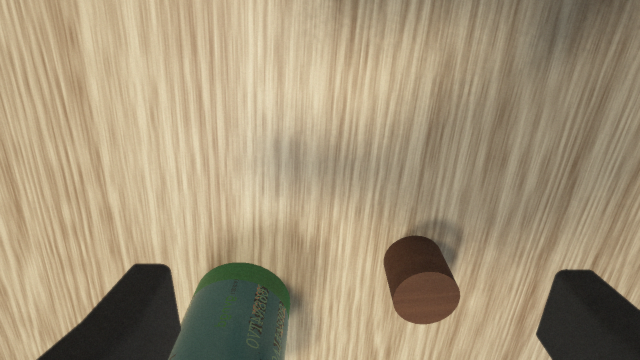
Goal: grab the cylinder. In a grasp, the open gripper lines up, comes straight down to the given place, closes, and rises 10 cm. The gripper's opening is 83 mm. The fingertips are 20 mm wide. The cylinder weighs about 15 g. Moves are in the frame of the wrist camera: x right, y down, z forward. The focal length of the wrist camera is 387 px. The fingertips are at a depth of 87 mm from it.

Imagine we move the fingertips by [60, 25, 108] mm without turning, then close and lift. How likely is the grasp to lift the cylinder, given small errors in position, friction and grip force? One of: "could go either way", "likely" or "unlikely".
likely

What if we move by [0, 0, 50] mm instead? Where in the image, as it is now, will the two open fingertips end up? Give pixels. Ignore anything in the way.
[228, 256] and [463, 260]

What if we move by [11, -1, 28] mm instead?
[249, 269] and [528, 273]

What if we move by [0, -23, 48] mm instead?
[227, 191] and [465, 195]

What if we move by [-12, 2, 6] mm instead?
[135, 301] and [479, 306]
